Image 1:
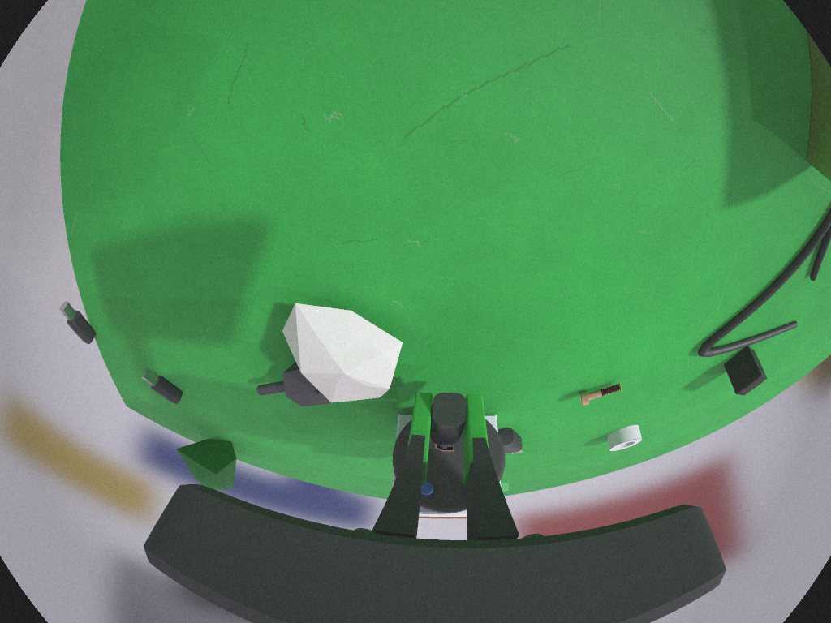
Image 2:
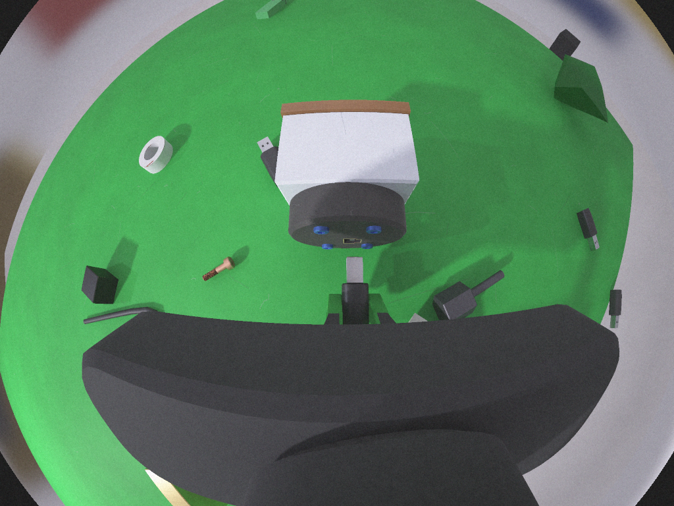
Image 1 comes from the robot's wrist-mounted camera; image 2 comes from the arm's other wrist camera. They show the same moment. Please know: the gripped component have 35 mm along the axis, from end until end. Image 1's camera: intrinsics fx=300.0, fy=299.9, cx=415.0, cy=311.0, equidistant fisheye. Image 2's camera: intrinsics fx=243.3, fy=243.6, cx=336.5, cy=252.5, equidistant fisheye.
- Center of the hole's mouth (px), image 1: [445, 441]
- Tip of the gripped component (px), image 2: [354, 257]
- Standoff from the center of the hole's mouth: 8 mm
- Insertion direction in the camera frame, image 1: [0.03, 0.66, 0.75]
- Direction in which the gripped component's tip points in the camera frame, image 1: [0.03, 0.66, 0.75]
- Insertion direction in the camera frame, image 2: [0.00, -0.98, 0.17]
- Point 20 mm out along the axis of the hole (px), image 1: [447, 428]
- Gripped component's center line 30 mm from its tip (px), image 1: [448, 414]
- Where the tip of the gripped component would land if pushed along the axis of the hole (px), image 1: [443, 443]
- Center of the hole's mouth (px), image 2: [352, 241]
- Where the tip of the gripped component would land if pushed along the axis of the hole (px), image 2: [354, 240]

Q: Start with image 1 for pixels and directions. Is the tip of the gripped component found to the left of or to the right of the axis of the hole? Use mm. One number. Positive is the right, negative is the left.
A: -1
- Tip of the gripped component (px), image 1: [444, 438]
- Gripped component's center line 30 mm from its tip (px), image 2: [355, 322]

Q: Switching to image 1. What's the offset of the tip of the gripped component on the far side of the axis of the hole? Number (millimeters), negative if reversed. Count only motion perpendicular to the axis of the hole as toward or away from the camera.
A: -1

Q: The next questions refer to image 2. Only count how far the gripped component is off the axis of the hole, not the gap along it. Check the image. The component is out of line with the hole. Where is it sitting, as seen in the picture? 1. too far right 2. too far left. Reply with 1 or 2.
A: 1
